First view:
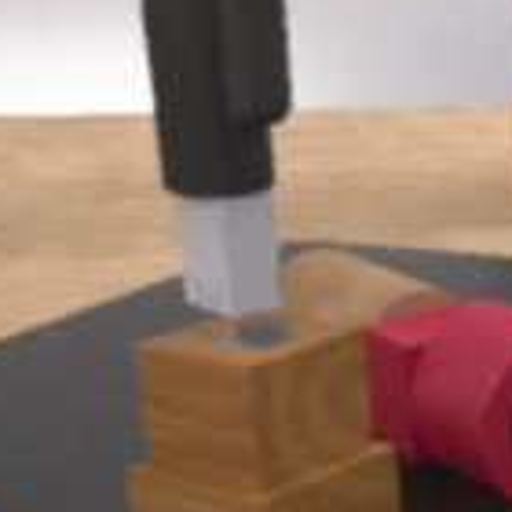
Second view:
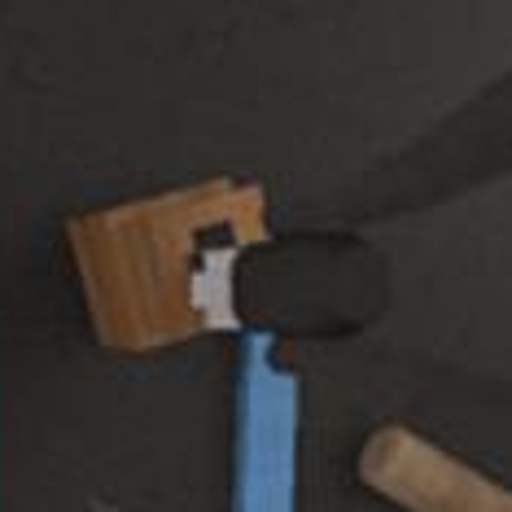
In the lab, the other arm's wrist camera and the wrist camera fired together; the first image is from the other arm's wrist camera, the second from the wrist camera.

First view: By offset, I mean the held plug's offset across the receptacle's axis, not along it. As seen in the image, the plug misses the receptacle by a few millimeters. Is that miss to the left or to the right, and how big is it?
To the left, 1.6 mm
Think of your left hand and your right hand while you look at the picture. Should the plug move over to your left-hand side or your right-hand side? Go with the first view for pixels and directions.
It should move over to the right-hand side.
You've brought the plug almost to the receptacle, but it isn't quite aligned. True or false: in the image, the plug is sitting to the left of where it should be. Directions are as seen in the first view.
True
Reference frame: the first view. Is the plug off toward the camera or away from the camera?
away from the camera
